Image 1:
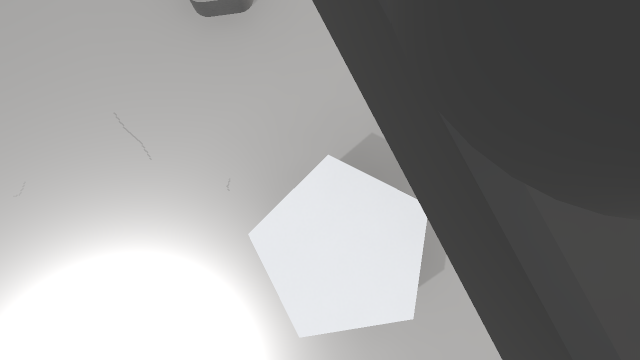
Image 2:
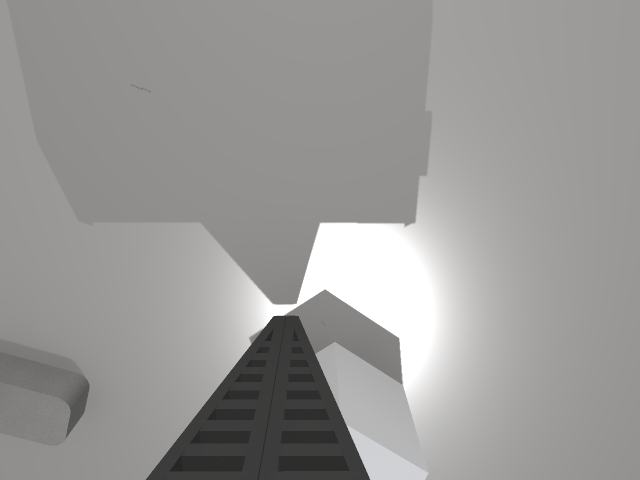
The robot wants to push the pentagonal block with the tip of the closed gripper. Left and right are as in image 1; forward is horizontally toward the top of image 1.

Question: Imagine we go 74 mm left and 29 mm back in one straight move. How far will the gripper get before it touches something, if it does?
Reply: About 13 mm
